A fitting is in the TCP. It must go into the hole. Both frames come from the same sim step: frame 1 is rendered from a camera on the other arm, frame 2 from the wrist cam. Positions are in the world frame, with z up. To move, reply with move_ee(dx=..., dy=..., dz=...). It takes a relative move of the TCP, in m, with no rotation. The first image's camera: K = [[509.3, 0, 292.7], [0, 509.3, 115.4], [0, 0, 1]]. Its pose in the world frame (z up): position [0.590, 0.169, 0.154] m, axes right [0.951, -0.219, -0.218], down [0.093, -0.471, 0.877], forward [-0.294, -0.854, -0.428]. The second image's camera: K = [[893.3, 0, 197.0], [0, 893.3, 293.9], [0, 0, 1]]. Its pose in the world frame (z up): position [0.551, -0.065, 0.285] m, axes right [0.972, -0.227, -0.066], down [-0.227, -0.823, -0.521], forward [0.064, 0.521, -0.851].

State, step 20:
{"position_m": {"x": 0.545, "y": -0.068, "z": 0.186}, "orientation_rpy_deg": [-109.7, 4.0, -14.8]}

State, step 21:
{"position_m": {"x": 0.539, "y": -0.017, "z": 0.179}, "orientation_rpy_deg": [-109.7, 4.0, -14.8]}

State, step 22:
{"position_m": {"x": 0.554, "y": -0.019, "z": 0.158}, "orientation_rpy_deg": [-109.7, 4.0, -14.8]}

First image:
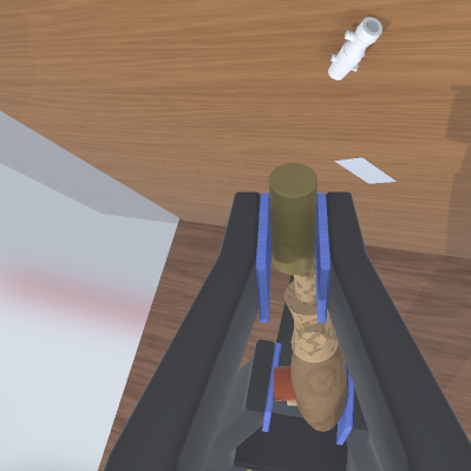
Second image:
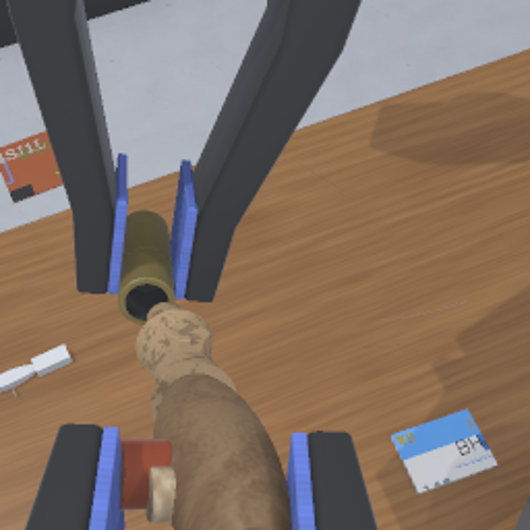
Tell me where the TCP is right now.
{"x": 0.554, "y": -0.019, "z": 0.158}
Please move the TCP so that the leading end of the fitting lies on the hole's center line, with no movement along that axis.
move_ee(dx=-0.003, dy=0.001, dz=0.001)
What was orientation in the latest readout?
[-109.7, 4.0, -14.8]
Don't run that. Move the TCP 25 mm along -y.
move_ee(dx=0.000, dy=-0.025, dz=0.000)
